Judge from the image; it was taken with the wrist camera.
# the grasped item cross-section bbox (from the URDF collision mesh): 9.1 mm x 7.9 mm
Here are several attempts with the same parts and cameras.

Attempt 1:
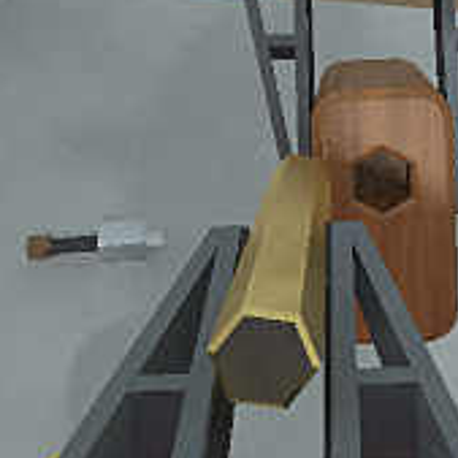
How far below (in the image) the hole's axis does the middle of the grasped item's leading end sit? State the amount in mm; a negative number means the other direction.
-0.5
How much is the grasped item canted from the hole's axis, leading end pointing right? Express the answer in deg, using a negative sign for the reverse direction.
0
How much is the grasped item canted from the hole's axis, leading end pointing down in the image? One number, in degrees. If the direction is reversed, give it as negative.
0
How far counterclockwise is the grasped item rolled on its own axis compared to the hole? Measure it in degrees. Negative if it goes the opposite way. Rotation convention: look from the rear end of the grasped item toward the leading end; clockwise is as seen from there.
+20
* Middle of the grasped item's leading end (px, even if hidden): (300,181)
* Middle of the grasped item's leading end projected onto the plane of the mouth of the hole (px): (300,179)

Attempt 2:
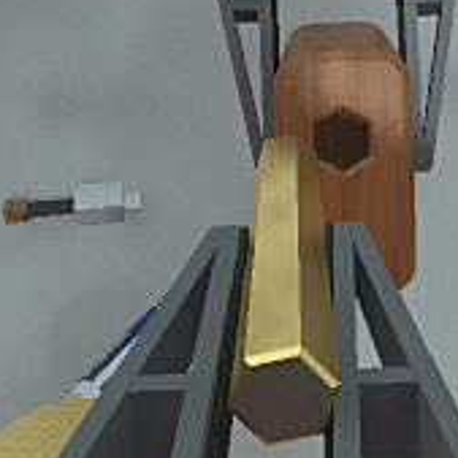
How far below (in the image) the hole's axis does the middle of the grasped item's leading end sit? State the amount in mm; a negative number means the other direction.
+1.4
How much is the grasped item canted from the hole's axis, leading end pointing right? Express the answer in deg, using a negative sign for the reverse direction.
-2
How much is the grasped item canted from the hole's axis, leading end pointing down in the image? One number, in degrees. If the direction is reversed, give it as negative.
-3
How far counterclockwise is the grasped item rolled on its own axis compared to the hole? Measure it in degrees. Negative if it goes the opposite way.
-19
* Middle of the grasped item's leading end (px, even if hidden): (286,160)
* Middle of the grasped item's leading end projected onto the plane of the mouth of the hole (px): (288,150)

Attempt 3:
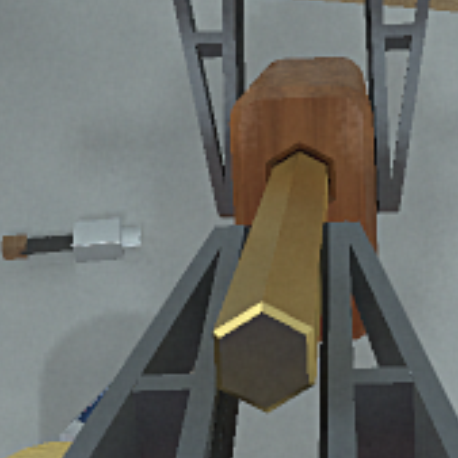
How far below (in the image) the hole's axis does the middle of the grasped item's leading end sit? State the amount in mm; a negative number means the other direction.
0.0
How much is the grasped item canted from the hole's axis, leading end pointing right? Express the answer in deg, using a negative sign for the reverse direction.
0
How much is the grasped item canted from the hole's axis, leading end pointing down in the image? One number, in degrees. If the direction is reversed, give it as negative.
0
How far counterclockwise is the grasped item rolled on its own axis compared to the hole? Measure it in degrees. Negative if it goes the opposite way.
0
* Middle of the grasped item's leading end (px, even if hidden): (300,181)
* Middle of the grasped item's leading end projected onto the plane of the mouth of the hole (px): (300,181)

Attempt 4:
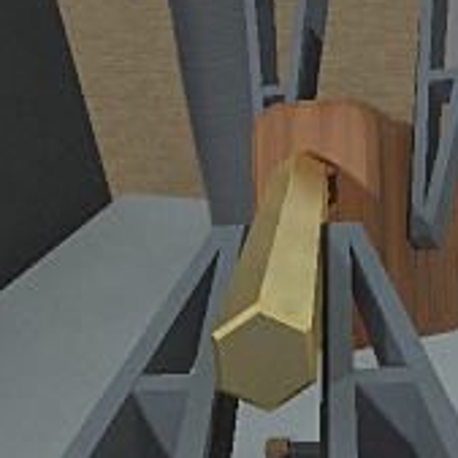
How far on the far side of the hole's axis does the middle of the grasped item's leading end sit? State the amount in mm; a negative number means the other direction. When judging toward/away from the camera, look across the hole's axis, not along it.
-2.1
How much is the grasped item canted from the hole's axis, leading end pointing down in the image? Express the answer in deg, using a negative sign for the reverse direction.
-11
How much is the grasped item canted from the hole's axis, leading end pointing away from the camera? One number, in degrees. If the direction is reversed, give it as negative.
+23
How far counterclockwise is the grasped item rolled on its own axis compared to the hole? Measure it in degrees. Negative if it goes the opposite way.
+1
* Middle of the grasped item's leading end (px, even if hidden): (300,181)
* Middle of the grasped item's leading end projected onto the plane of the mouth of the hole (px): (322,186)

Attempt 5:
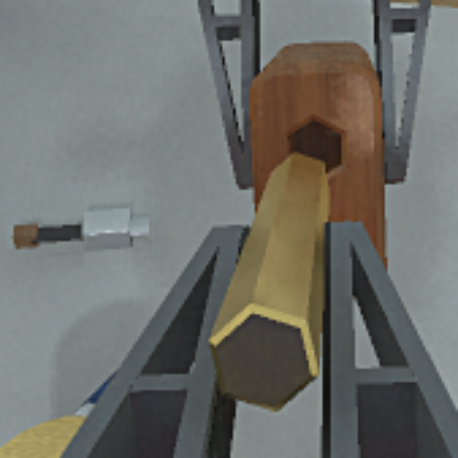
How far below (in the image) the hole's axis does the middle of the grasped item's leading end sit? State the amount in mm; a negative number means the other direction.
+2.4
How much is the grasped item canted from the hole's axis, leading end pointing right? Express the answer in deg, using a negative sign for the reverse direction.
0
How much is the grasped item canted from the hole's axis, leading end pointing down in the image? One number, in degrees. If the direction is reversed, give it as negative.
0
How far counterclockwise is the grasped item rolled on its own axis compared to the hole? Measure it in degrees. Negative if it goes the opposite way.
+10
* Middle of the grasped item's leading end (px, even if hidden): (300,181)
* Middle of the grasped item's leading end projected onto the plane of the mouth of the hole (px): (303,165)

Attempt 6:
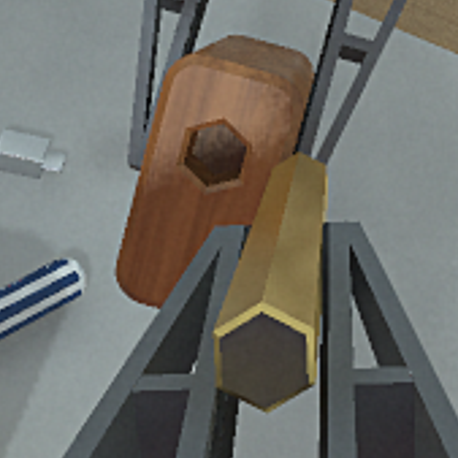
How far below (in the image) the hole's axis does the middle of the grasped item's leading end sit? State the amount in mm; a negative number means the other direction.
+3.7
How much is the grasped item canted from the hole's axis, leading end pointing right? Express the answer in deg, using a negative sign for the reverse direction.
0
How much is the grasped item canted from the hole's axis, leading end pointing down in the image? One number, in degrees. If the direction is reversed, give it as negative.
0
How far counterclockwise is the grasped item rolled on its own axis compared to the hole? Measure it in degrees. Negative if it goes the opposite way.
+18
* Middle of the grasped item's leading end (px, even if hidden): (300,181)
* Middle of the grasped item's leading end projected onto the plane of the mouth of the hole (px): (300,181)

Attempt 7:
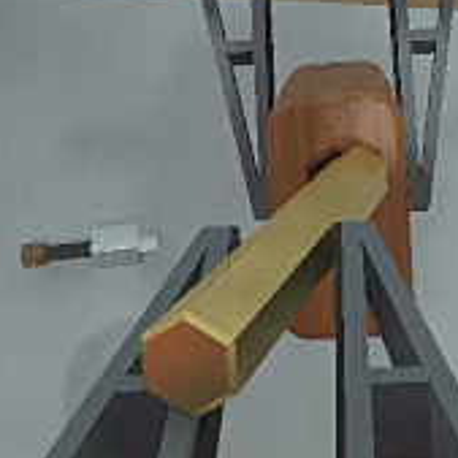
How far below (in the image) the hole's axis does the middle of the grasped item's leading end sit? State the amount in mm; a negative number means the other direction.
-2.4
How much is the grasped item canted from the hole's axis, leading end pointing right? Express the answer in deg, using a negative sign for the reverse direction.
+12
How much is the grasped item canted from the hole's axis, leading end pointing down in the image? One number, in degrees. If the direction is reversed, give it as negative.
-1
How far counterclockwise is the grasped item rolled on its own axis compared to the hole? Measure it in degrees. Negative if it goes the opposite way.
-1
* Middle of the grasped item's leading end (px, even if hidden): (360,175)
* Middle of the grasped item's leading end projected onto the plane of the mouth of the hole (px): (359,167)

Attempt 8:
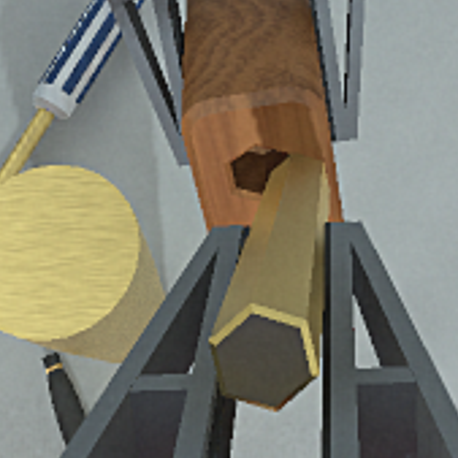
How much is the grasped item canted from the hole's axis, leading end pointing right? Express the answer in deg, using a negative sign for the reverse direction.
+4
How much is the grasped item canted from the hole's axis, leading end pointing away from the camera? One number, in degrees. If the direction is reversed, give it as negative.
+29
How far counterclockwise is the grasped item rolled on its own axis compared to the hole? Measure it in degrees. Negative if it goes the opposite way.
+4
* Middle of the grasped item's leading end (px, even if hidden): (300,181)
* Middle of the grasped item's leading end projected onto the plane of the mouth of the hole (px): (299,172)
